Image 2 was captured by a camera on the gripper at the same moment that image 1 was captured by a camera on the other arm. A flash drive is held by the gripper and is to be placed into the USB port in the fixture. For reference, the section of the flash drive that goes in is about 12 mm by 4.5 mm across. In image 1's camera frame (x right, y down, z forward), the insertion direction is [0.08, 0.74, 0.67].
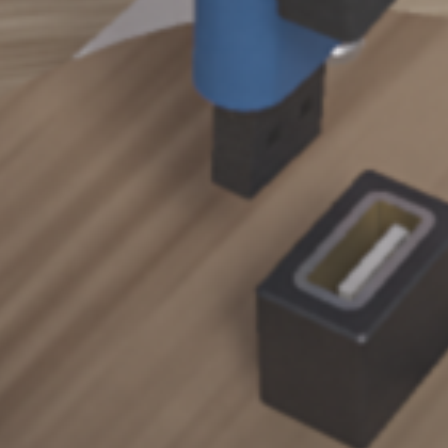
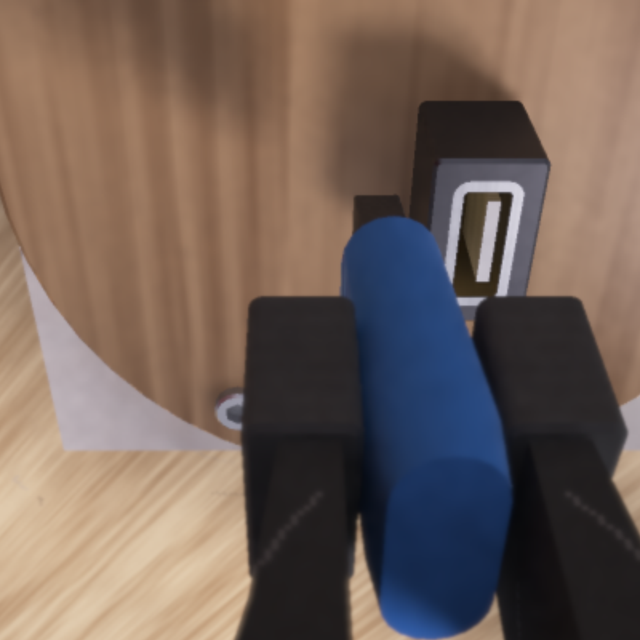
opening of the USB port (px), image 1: (365, 249)
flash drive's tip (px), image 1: (266, 159)
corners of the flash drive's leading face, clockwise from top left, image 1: (209, 183), (282, 117), (322, 135), (250, 203)
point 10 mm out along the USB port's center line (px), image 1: (365, 168)
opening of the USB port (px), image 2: (481, 246)
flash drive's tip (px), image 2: (373, 250)
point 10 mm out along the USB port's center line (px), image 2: (496, 297)
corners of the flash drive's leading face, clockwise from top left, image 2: (353, 194), (399, 193), (391, 302), (349, 303)
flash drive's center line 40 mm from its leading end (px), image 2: (432, 508)
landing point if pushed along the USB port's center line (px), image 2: (371, 231)
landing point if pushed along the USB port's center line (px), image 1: (267, 189)
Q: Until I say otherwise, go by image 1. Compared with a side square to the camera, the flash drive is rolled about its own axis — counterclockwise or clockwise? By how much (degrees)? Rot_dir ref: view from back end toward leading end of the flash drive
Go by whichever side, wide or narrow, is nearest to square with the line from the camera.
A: clockwise, 32°
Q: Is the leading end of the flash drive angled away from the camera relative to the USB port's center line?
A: no
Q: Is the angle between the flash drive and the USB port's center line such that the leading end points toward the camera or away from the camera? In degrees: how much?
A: toward, 2°
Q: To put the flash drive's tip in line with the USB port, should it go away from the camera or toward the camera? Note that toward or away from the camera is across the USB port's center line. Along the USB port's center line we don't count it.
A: toward
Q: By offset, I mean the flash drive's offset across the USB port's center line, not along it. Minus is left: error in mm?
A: -8.8 mm
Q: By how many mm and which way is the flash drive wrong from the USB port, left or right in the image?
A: 8.8 mm left
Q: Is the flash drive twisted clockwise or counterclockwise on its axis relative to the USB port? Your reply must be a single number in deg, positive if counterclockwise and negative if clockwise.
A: 0
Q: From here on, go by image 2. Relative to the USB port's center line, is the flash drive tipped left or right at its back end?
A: right
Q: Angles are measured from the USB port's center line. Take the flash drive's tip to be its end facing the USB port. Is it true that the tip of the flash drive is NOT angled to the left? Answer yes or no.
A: no
